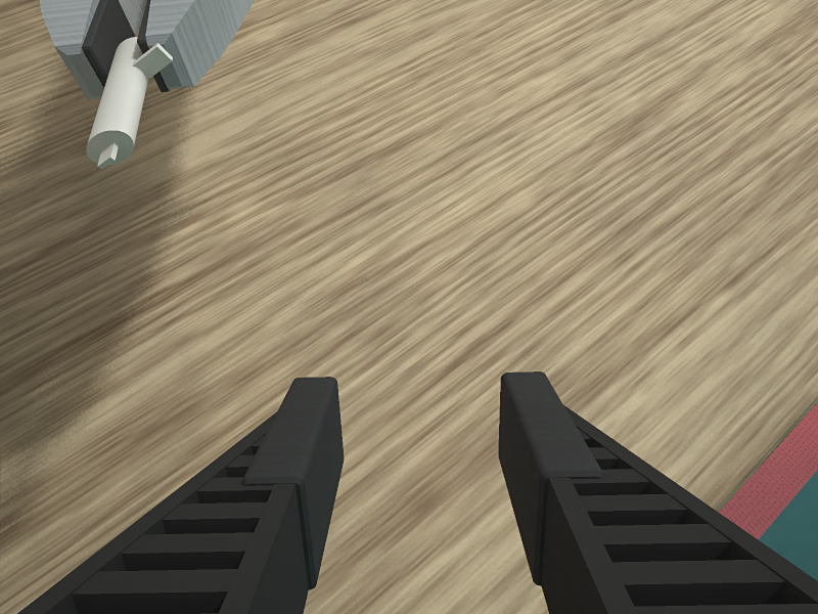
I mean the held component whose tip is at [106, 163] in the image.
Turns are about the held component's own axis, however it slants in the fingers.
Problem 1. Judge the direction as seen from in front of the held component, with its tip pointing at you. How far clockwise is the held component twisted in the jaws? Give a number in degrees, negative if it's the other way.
-27
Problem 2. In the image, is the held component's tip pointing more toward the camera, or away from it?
Toward
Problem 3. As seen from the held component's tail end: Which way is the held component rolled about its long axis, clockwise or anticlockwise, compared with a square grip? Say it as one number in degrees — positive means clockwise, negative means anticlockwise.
+27
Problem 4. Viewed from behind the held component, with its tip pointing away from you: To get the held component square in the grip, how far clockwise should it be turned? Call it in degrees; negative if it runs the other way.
-27
